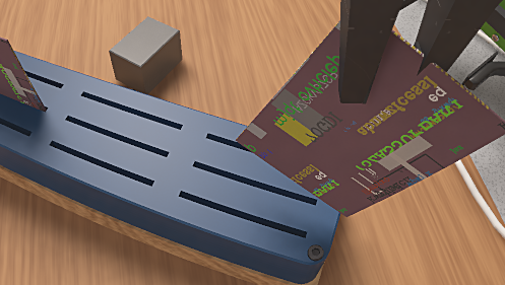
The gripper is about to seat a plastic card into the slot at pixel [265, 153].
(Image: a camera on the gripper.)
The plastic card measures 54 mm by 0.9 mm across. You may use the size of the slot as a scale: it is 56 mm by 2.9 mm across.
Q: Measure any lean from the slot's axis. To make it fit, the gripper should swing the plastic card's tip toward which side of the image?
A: Right
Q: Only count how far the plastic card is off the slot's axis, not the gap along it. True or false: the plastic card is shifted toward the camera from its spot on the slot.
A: True
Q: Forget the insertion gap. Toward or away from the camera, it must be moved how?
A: Away from the camera
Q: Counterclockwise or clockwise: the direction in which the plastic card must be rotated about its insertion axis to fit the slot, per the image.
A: counterclockwise
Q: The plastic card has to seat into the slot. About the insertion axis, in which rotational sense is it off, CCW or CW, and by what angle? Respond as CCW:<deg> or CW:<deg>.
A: CW:9
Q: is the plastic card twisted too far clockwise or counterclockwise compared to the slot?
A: clockwise
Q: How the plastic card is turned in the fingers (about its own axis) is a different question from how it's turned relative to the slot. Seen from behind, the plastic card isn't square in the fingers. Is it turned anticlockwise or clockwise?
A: clockwise
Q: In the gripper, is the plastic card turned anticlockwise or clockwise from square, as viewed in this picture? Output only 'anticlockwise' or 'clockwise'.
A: clockwise
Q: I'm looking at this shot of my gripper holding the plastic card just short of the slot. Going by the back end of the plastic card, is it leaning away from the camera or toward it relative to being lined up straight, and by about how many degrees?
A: Toward the camera, 4°
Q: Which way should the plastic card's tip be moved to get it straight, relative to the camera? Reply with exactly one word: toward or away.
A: toward
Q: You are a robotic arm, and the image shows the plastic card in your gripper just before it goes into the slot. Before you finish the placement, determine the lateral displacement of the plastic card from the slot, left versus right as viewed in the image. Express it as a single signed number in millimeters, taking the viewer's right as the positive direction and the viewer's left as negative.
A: +12.5 mm
